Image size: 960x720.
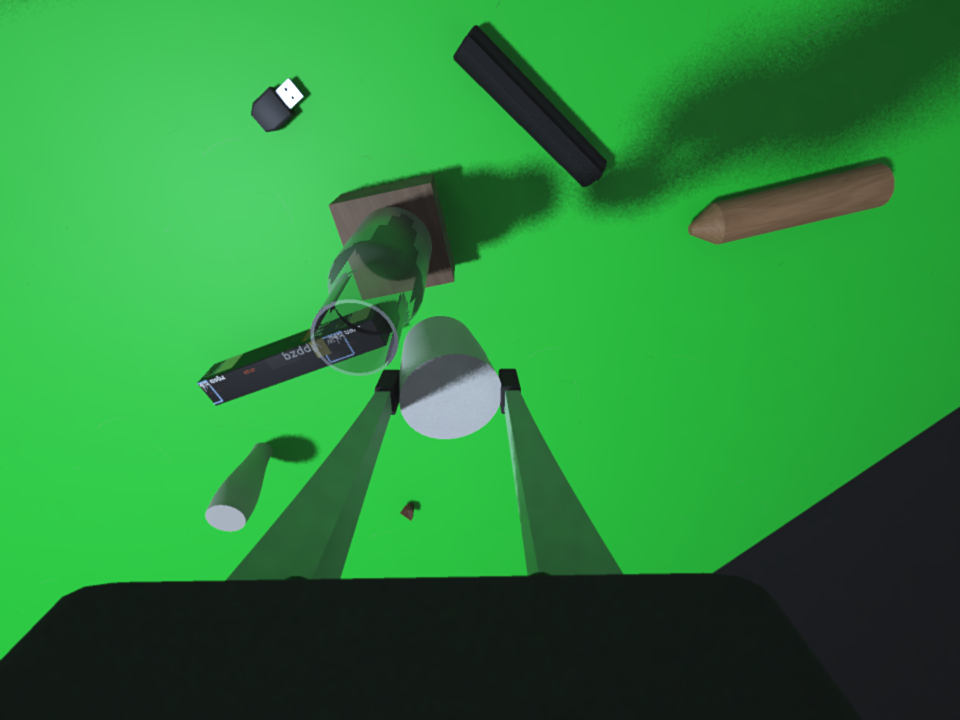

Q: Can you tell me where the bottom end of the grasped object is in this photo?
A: (438, 348)

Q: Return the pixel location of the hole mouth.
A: (354, 339)

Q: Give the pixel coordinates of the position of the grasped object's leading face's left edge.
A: (404, 341)

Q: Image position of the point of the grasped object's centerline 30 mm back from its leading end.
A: (449, 391)

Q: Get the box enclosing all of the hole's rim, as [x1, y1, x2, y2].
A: [314, 302, 394, 372]

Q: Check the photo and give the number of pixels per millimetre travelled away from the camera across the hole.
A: 2.1

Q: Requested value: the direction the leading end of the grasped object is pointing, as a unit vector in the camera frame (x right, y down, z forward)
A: [-0.20, -0.51, 0.84]

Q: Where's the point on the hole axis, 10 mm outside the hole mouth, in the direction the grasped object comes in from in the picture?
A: (349, 351)

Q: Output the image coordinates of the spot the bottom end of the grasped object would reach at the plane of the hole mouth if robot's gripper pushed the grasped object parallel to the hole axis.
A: (439, 336)

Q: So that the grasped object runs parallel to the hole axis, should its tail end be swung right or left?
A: left

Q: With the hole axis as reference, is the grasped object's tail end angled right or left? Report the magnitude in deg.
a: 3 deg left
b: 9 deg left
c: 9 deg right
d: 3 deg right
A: c

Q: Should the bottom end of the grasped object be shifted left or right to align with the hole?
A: left

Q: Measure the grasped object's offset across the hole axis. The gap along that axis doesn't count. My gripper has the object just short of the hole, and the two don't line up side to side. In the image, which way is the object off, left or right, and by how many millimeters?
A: Right, 32.7 mm

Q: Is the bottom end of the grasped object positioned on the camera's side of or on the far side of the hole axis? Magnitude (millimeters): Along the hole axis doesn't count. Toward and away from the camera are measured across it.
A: camera's side, 11.0 mm

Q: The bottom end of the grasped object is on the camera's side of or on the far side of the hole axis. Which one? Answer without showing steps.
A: camera's side

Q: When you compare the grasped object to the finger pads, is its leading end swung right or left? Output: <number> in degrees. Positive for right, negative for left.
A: -10
